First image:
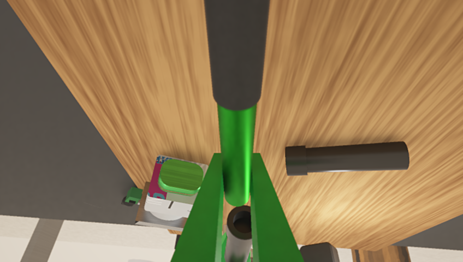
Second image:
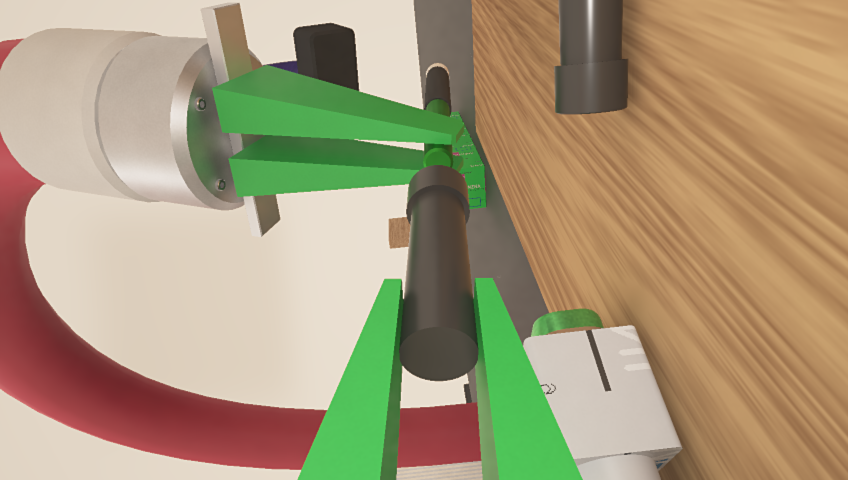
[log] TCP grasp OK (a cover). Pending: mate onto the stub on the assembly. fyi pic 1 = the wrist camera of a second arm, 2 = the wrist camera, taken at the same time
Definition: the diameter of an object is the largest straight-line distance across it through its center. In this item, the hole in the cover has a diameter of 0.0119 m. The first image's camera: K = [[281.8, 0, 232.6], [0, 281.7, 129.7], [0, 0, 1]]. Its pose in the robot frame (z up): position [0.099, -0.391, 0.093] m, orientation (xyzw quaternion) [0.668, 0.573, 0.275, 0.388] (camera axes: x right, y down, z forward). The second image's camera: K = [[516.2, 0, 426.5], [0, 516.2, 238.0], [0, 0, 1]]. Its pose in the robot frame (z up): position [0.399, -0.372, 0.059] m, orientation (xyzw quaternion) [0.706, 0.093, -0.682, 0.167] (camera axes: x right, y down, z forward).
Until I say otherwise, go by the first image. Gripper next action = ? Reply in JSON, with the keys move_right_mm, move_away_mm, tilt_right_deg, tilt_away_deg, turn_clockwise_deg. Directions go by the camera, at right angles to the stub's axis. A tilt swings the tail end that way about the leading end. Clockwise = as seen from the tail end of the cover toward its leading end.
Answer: {"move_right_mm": -3.9, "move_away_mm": 0.1, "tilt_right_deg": 4, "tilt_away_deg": 0, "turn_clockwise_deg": 0}
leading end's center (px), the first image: (244, 221)
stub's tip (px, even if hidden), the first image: (236, 195)
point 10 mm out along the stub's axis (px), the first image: (236, 204)
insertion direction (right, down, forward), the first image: [-0.01, -0.62, -0.79]
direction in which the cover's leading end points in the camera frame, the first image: [0.06, -0.62, -0.78]
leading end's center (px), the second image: (437, 191)
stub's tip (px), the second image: (438, 163)
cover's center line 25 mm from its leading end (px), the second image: (438, 238)
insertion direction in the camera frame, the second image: [0.02, -0.52, 0.85]
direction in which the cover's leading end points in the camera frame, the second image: [0.01, -0.58, 0.81]
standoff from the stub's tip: 31 mm
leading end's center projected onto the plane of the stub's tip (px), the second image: (437, 152)
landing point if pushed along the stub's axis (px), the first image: (246, 195)
